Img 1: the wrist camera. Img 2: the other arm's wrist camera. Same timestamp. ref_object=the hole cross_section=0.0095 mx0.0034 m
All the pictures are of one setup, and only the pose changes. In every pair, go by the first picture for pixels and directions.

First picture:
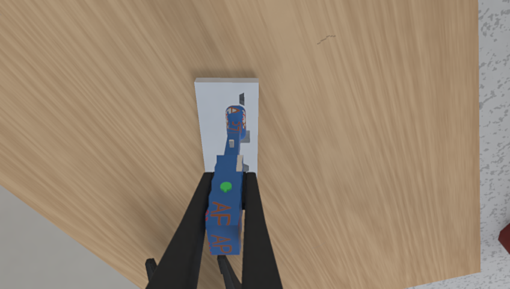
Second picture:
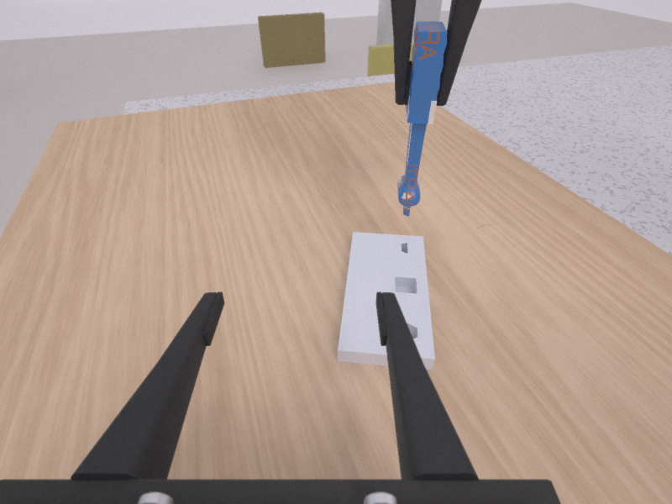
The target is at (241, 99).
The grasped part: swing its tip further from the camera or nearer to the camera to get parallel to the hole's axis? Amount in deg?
further, 2°

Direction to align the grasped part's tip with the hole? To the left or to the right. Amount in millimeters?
right, 2 mm

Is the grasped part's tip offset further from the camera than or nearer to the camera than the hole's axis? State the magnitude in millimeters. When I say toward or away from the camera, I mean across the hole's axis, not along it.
nearer, 3 mm

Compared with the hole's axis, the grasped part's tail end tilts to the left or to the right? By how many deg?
0°
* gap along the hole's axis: 22 mm

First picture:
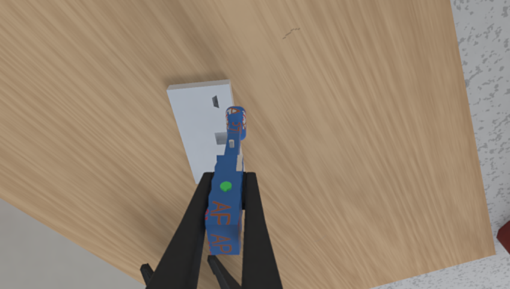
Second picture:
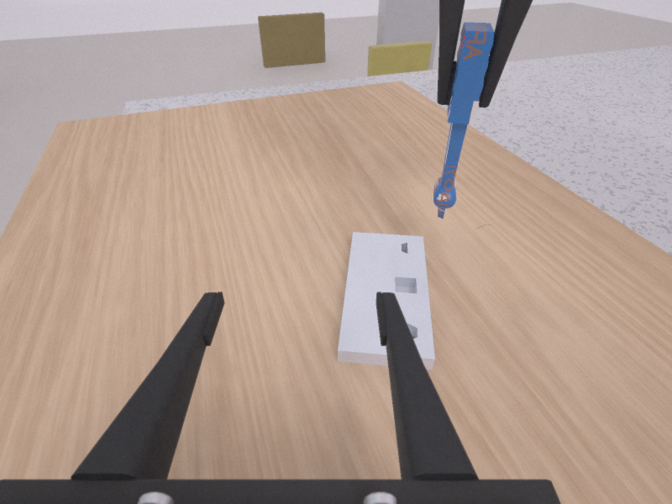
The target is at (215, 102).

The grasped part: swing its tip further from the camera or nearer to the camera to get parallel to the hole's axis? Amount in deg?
0°

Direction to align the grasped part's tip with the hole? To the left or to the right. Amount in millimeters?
left, 14 mm

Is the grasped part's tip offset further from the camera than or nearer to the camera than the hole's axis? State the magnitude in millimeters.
nearer, 8 mm

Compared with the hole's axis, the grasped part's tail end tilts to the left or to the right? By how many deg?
0°
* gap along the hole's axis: 21 mm

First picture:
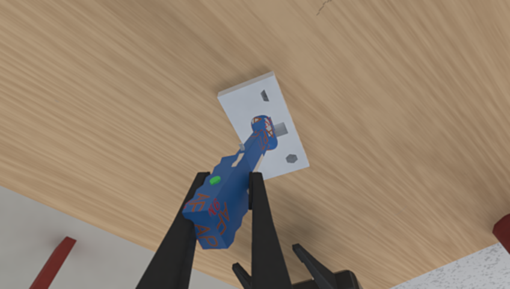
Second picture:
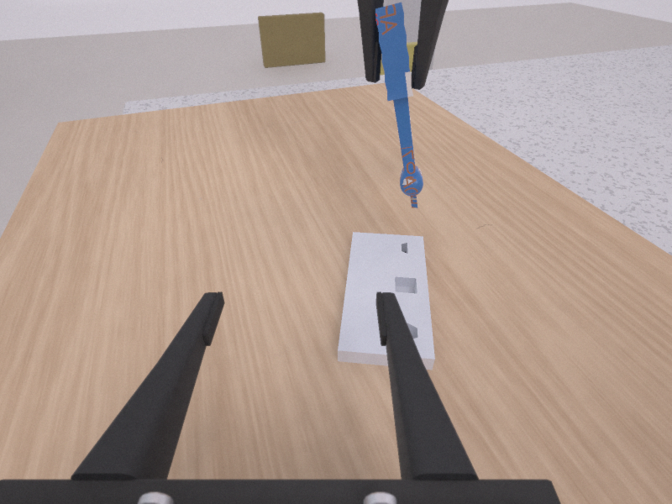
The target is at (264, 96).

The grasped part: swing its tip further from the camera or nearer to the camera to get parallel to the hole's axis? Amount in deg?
nearer, 8°

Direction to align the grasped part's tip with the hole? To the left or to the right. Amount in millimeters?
left, 2 mm

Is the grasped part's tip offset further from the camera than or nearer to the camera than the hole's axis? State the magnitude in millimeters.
further, 3 mm

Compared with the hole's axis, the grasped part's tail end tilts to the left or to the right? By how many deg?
left, 16°
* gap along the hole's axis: 30 mm

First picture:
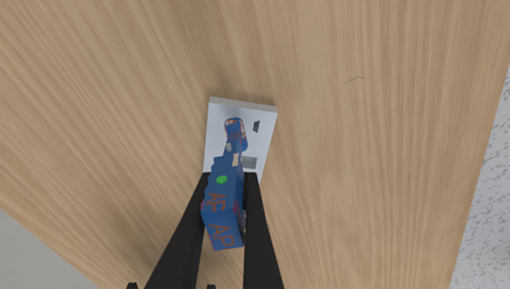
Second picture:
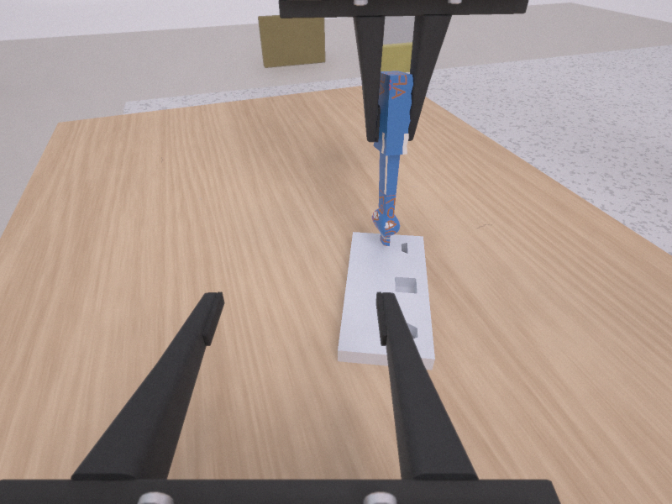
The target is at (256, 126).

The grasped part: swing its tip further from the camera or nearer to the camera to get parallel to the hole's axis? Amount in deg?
nearer, 10°

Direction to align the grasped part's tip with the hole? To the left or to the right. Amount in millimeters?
right, 11 mm

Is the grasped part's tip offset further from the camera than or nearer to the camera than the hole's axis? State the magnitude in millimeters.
nearer, 1 mm
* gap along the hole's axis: 3 mm

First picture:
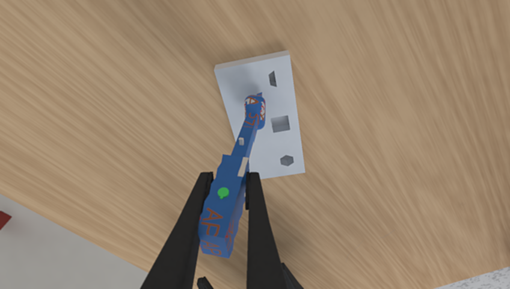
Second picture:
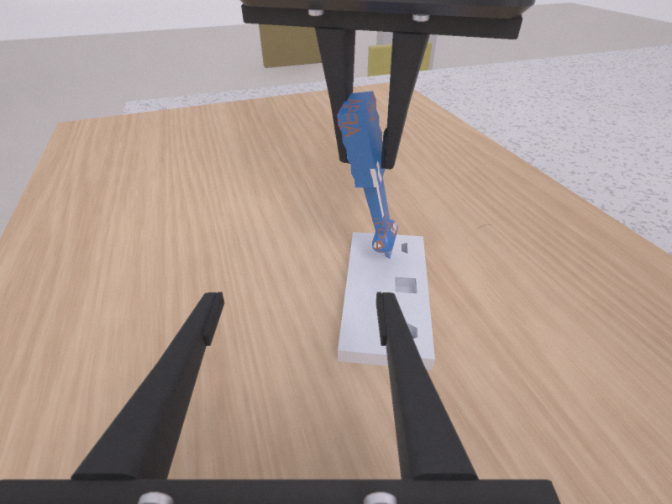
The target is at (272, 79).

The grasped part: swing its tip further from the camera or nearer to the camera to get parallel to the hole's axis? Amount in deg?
further, 9°

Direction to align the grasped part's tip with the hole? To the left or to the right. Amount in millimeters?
right, 7 mm

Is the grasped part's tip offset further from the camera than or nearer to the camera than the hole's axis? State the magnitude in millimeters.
further, 9 mm

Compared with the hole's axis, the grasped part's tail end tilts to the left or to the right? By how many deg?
left, 12°
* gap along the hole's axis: 2 mm

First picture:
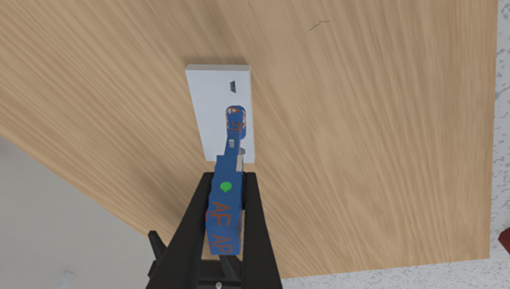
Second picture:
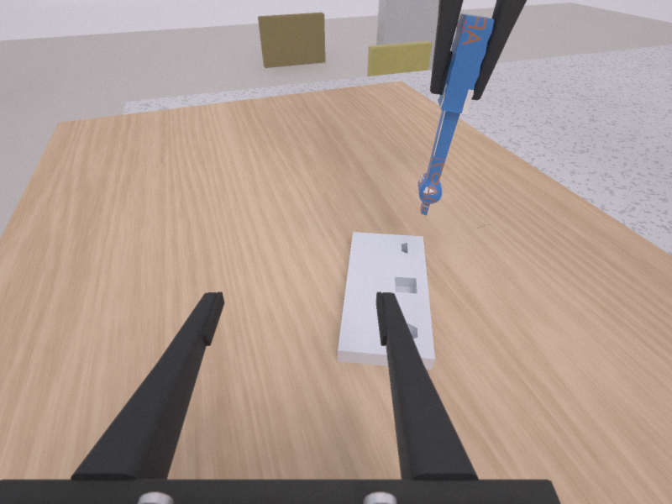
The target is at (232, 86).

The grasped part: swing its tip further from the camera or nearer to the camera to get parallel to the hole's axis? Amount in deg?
nearer, 8°

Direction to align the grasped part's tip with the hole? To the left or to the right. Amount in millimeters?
left, 7 mm

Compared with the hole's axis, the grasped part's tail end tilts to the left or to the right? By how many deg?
right, 4°
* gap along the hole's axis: 25 mm
